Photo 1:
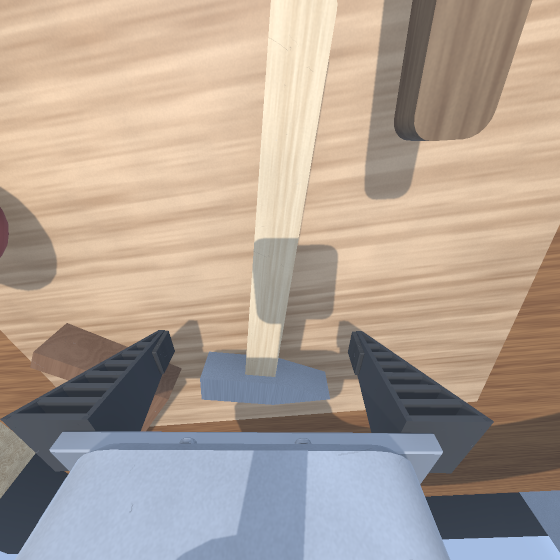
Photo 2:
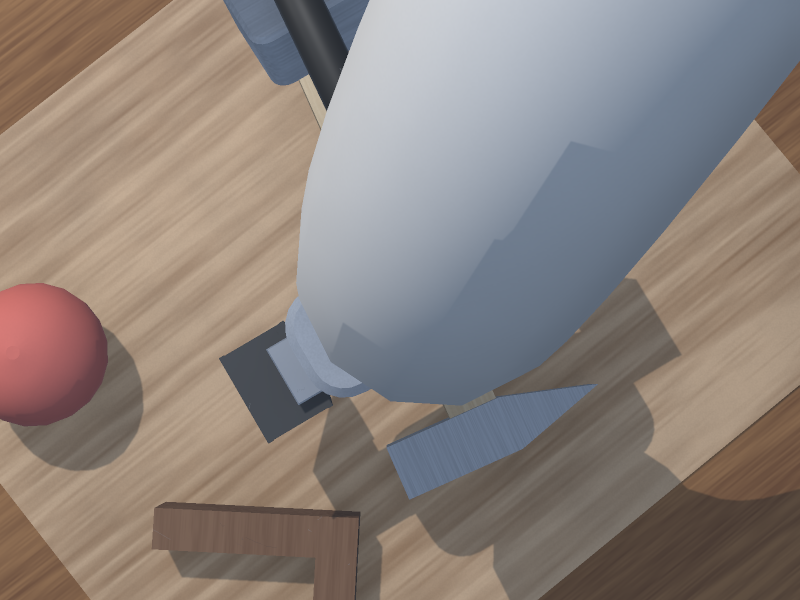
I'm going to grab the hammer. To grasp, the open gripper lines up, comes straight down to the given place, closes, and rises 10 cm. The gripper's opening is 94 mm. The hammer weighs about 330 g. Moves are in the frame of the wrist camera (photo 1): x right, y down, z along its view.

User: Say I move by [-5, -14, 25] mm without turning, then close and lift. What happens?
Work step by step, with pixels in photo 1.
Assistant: Open fingertips: [182, 308] and [330, 308]
Their height above the table: 4 mm
Way in: clear.
The fingers overlap it by 14 mm from their tips.
Width at the pads: 20 mm
Once gripped, the pads press on it head-on.
Weight: about 330 g
Center of mass: [257, 367], 47 mm horizontally from the middle of where it's gripped
The pads can hold that.
Answer: It's held firmly, and lifts cleanly.
